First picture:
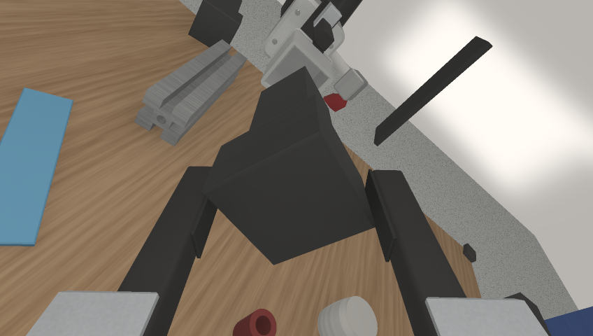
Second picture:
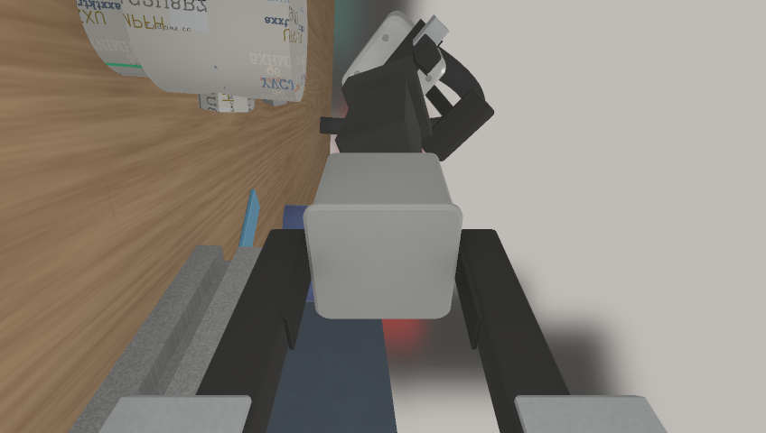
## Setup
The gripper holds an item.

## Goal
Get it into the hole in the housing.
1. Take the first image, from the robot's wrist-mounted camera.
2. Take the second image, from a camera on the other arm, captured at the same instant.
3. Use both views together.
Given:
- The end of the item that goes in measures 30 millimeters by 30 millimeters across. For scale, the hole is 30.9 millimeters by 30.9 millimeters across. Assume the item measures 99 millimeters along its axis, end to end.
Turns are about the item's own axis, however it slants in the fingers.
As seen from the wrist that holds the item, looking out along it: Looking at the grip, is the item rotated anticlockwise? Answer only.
yes

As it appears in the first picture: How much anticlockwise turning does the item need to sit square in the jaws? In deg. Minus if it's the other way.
-31

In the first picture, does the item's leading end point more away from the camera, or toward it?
away

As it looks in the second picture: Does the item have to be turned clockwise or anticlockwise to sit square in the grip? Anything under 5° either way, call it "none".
anticlockwise

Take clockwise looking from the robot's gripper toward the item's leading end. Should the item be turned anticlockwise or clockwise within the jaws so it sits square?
clockwise
